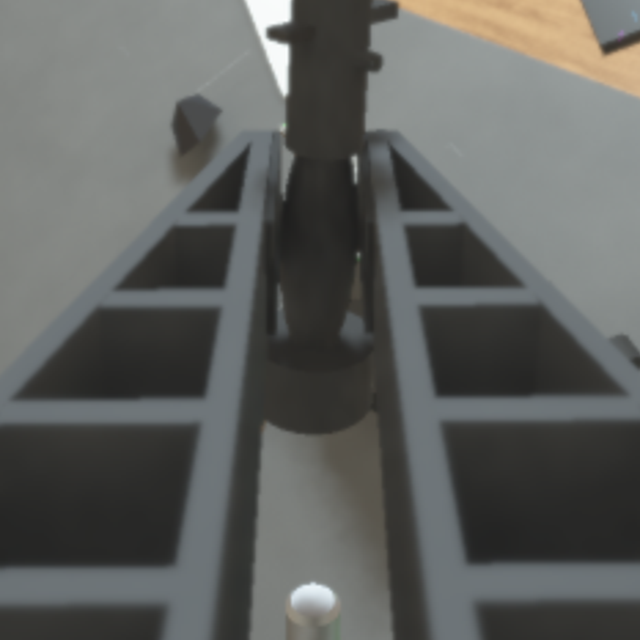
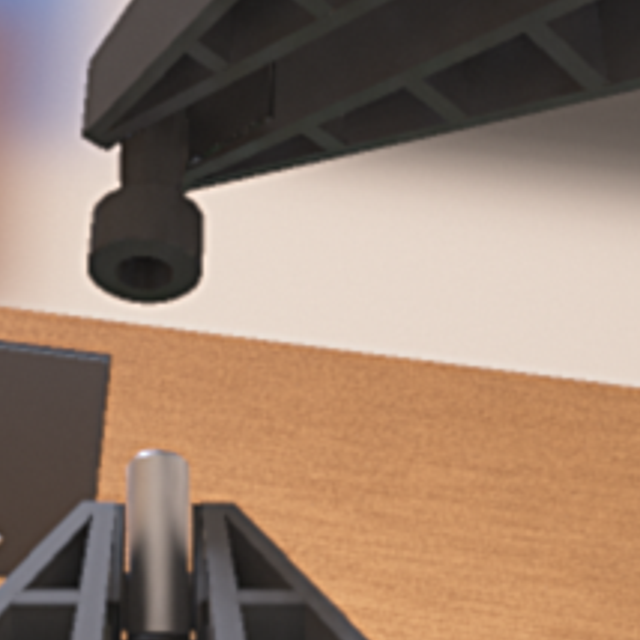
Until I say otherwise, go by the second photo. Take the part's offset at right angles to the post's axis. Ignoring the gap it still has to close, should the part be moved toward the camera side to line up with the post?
Yes
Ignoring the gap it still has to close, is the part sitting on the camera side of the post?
No
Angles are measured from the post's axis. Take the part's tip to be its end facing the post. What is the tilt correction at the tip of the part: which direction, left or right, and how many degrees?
Right, 3°
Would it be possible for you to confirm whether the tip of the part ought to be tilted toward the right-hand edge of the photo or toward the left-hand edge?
It ought to be tilted toward the right-hand edge.
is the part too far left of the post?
yes
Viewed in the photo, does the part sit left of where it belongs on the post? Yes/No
Yes
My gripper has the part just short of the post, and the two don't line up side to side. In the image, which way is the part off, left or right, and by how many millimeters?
Left, 1.8 mm
